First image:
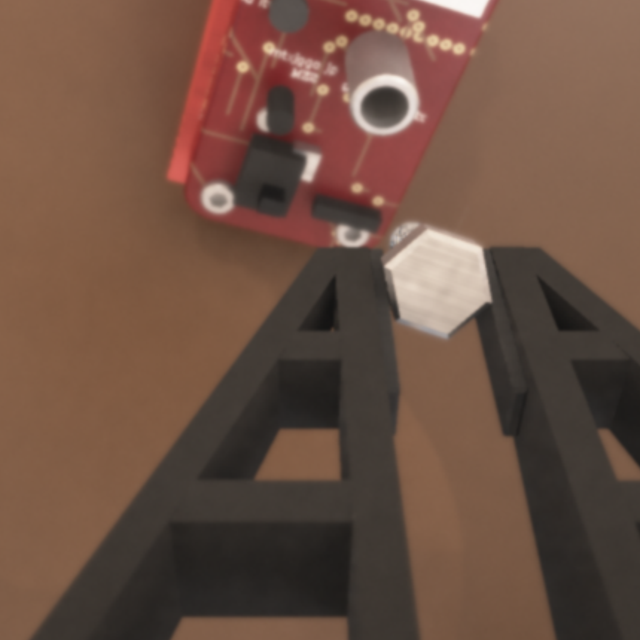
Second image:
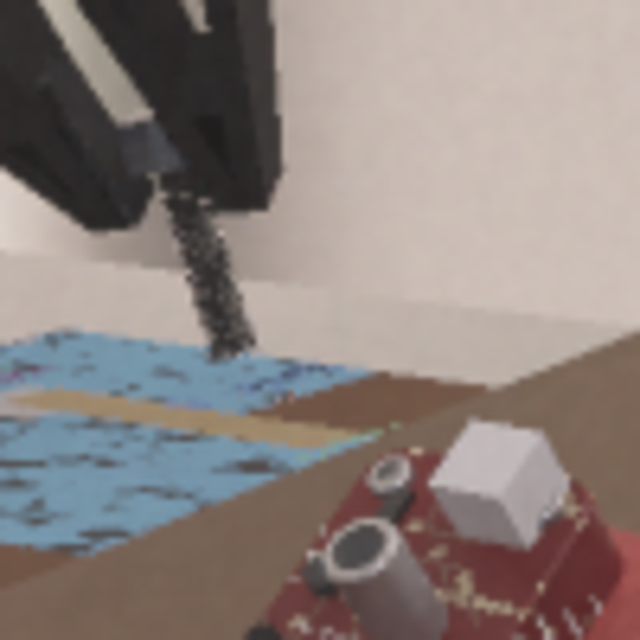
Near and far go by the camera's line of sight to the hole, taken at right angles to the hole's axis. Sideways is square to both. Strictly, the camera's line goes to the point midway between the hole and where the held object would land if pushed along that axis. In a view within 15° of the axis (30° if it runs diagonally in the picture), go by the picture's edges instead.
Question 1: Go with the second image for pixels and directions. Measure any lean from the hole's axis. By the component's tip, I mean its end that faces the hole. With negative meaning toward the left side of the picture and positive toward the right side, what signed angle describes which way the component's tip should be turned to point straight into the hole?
+17°
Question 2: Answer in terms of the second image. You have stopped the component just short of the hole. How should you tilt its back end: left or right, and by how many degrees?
Left, 17°
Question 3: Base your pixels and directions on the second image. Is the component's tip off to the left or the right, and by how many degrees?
The left, 17°
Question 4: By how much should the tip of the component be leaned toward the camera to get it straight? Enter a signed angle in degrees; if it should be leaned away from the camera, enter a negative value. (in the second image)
-26°
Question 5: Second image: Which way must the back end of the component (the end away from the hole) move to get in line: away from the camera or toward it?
Toward it
